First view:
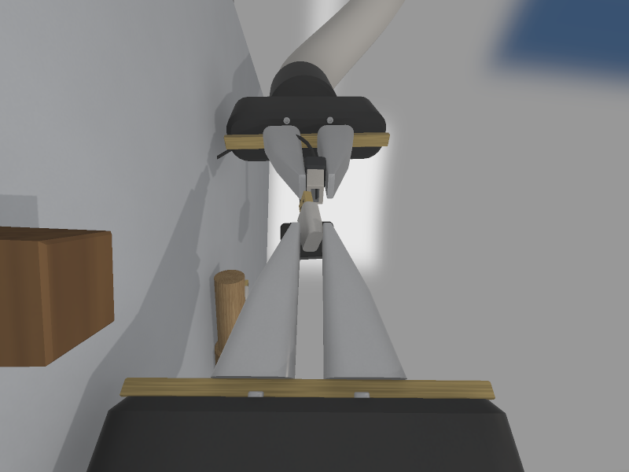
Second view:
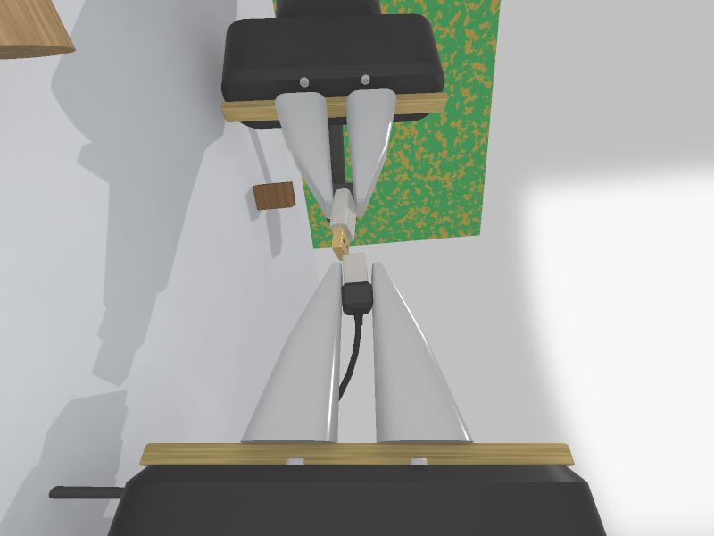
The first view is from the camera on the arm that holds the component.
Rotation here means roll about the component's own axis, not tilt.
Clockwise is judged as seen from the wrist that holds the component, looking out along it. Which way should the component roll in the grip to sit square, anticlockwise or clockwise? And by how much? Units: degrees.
Anticlockwise, 16°
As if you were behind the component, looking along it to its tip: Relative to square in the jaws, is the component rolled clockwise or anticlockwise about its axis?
Clockwise
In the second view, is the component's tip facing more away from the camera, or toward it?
Toward
